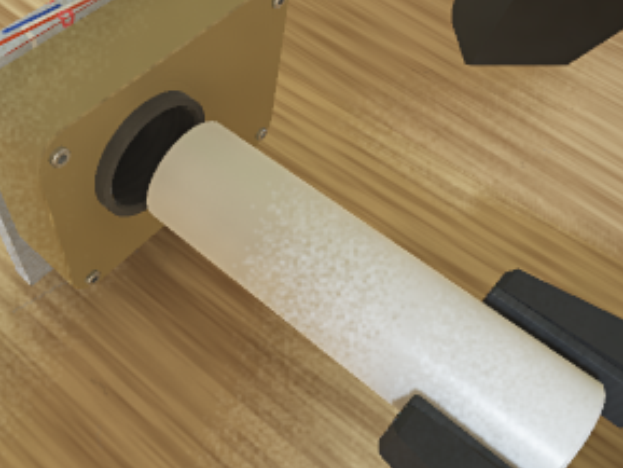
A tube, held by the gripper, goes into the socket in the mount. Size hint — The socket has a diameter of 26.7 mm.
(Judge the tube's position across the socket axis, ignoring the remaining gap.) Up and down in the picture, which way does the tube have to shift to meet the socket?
Down
